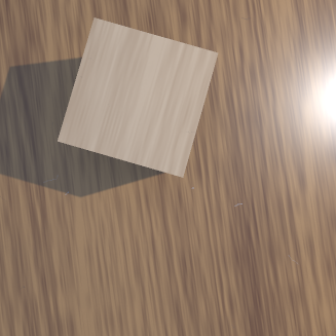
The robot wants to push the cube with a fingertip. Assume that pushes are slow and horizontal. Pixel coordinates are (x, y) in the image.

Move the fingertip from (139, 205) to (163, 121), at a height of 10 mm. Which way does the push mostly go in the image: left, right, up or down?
up

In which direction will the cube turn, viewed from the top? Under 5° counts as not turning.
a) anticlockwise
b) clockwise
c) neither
a
